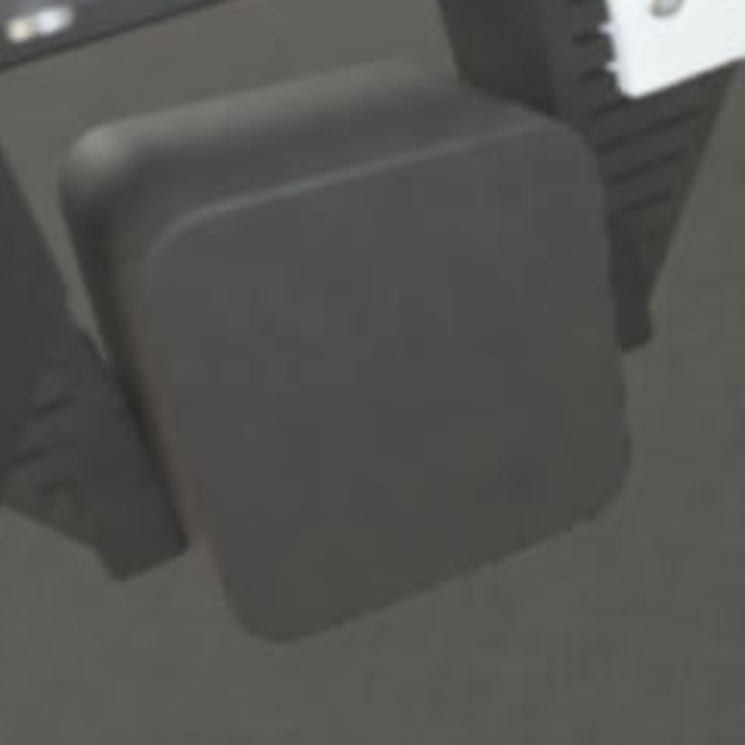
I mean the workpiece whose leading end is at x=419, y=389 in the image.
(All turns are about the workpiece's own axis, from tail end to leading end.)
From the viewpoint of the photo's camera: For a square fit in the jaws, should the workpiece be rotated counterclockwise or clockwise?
Counterclockwise
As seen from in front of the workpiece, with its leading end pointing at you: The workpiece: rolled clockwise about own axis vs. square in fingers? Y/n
Yes
